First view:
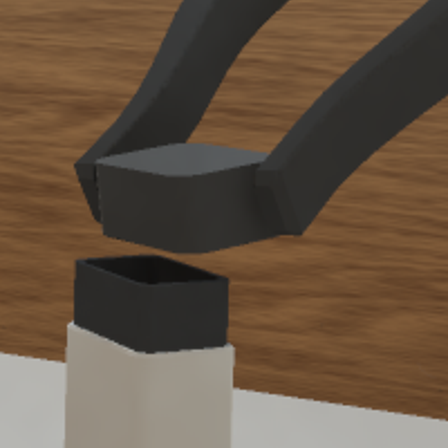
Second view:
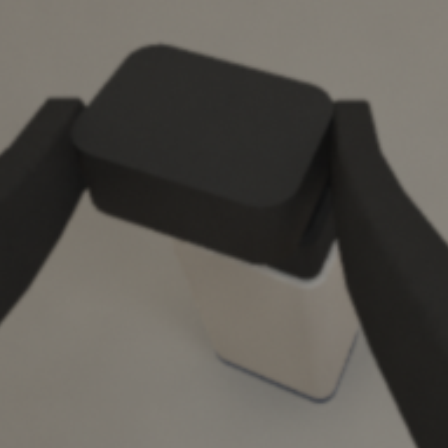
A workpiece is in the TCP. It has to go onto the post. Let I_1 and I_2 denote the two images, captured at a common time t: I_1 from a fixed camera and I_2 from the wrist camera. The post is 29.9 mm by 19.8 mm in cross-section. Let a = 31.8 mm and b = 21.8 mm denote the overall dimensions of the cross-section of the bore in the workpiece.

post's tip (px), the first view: (150, 269)
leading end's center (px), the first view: (192, 233)
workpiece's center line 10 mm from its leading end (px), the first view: (187, 182)
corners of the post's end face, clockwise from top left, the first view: (69, 259), (156, 253), (235, 280), (143, 287)
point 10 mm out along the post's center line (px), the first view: (151, 218)
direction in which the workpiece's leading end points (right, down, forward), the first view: [0.10, 0.99, 0.05]
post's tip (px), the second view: (254, 173)
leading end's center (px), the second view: (212, 179)
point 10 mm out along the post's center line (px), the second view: (248, 140)
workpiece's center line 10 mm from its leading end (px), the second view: (207, 138)
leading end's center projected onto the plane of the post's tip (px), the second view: (218, 201)
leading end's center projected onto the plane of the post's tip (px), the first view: (191, 270)
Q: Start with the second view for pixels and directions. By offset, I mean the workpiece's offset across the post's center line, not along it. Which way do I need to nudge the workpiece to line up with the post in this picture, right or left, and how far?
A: Right, 7.0 mm
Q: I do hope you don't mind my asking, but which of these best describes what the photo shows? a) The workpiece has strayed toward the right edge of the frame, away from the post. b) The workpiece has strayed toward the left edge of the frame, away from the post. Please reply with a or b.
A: b
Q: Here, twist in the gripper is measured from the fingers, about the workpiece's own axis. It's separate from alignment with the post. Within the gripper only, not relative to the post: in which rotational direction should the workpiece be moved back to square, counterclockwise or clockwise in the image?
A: Counterclockwise
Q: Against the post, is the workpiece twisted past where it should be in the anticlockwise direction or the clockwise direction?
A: anticlockwise
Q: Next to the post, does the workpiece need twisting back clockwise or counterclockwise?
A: clockwise
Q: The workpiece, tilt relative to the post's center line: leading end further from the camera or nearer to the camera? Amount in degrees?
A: 5° nearer
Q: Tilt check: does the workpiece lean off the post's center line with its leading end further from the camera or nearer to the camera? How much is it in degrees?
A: 5° nearer
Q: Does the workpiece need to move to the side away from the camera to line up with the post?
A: Yes
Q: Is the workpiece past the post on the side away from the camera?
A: No
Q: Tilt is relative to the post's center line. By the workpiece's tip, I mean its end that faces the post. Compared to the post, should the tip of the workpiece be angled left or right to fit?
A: Right.
